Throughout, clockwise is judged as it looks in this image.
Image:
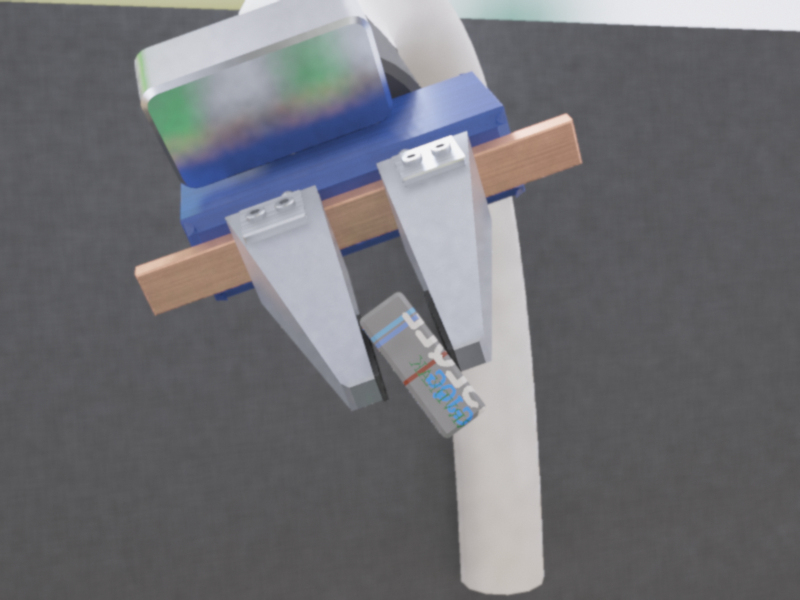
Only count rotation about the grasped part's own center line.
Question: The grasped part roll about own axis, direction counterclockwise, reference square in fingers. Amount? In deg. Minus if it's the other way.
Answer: 17
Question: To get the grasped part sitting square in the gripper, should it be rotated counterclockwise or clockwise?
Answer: Clockwise
